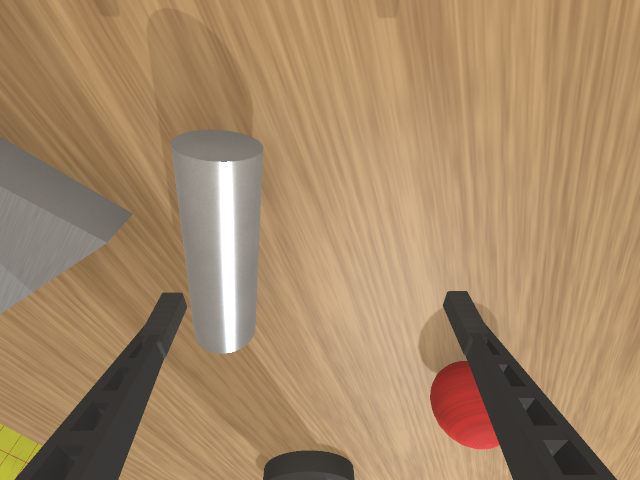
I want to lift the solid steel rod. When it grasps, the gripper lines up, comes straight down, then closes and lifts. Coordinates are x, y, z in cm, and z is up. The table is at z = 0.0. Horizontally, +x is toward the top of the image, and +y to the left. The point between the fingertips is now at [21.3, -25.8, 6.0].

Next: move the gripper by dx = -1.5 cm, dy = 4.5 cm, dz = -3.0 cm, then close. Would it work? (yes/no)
no

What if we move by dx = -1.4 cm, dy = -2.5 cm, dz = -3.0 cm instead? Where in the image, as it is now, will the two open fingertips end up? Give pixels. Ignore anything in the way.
[276, 270] and [471, 269]

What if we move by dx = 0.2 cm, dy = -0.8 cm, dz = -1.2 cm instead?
[220, 269] and [457, 268]

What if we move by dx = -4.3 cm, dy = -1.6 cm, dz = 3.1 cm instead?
[237, 467] and [495, 464]

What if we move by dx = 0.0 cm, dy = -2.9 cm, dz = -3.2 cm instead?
[286, 239] and [491, 239]

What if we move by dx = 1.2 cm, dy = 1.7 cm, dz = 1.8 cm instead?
[83, 319] and [411, 317]

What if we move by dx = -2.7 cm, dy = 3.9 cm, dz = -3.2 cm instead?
[134, 292] and [320, 291]
